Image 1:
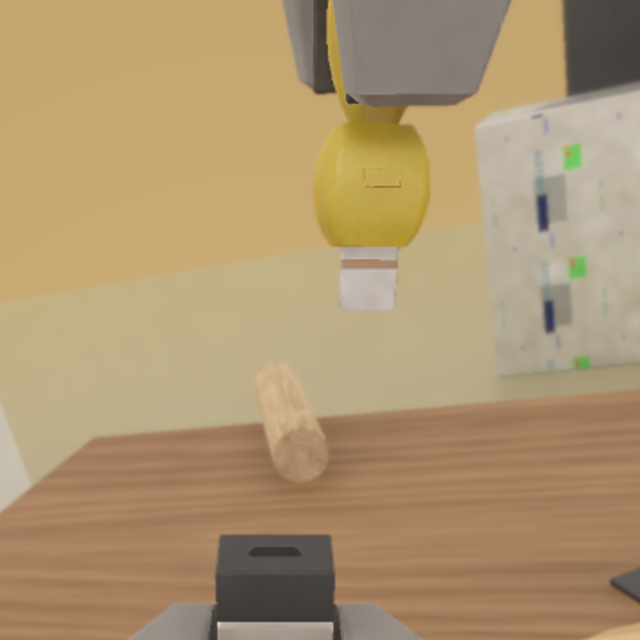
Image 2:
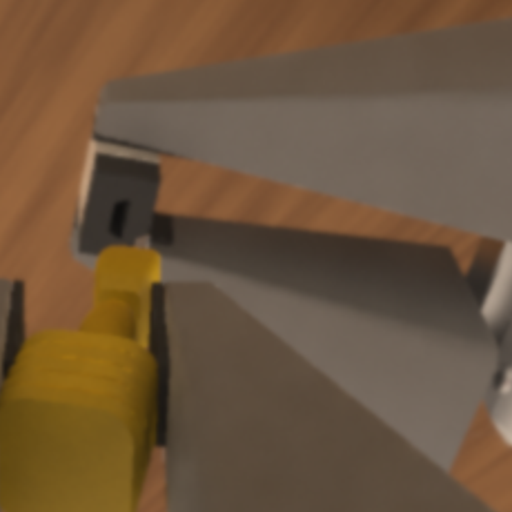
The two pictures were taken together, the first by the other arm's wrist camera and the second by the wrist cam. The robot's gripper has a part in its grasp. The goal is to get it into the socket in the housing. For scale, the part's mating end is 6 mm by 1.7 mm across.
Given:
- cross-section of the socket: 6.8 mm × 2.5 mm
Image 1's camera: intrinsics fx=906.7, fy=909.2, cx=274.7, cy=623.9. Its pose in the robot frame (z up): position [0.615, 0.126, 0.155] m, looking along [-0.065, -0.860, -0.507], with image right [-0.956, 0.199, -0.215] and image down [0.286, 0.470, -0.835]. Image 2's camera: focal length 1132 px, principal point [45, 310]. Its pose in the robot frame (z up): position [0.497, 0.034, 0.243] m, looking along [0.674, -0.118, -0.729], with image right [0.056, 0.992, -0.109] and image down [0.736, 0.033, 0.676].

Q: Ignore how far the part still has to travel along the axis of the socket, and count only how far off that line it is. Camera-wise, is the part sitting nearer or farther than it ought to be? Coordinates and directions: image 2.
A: nearer
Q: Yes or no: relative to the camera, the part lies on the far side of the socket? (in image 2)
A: No
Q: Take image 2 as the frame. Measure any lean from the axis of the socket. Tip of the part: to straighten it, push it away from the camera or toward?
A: Toward
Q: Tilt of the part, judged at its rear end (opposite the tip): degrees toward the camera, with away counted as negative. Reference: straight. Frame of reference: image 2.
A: 3°
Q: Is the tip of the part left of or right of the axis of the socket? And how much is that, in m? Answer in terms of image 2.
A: right, 0.0030 m
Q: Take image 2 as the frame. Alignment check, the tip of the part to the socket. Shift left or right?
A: left
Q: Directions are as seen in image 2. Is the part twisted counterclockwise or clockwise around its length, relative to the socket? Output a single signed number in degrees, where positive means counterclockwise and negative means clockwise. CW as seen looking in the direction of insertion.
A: 10
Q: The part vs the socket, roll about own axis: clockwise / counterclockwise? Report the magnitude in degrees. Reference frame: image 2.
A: counterclockwise, 10 degrees
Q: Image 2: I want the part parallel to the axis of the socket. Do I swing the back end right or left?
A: right
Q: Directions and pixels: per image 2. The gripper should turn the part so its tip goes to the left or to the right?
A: So the tip goes to the left.
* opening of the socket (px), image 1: [275, 551]
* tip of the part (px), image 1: [365, 309]
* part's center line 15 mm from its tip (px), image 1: [372, 151]
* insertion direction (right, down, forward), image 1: [0.00, 0.84, 0.55]
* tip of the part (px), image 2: [142, 255]
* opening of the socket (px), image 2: [118, 218]
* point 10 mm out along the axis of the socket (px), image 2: [120, 248]
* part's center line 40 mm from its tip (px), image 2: [76, 428]
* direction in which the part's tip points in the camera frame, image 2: [0.23, -0.46, 0.86]
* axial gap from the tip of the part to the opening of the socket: 0.0296 m
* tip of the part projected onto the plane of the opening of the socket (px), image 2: [135, 162]
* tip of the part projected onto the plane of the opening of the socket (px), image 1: [352, 554]
